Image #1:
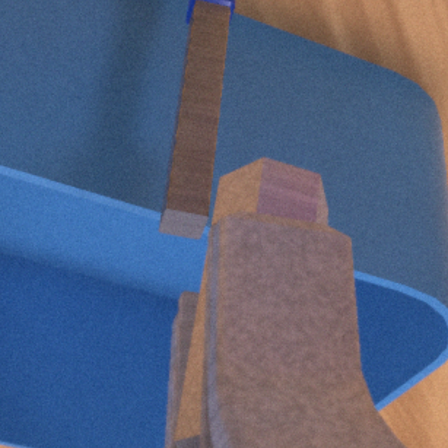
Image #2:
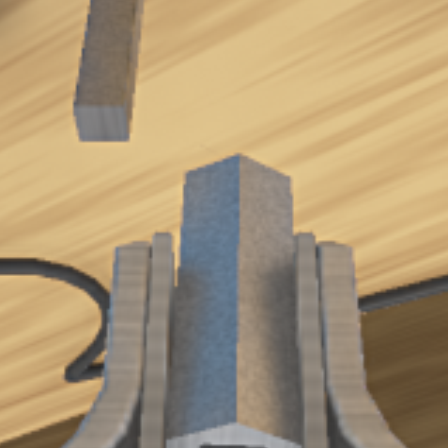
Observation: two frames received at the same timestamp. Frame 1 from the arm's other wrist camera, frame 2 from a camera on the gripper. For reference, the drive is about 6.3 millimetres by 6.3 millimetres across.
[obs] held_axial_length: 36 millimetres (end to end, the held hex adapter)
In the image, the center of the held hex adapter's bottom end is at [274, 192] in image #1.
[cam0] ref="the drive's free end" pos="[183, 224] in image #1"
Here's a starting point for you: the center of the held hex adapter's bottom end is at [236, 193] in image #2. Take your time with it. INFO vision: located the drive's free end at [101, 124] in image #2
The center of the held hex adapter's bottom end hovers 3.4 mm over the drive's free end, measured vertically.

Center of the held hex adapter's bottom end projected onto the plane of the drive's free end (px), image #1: [275, 171]
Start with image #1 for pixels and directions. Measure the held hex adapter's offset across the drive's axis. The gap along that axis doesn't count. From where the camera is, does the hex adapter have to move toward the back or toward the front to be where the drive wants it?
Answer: back
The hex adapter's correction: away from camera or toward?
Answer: Away from the camera.
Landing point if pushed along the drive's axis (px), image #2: [236, 173]
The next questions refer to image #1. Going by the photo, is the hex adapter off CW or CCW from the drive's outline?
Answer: It's off 5° CW.
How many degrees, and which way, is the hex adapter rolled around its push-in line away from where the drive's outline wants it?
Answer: 5° clockwise.
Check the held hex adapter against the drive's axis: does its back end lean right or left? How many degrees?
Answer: 3° left
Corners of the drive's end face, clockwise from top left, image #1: [165, 208], [209, 216], [199, 240], [157, 232]
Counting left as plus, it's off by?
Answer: -12 mm
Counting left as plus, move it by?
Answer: 12 mm
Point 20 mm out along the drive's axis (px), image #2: [83, 260]
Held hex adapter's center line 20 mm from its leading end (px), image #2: [234, 328]
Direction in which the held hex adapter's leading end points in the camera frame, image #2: [0.01, -0.68, 0.73]
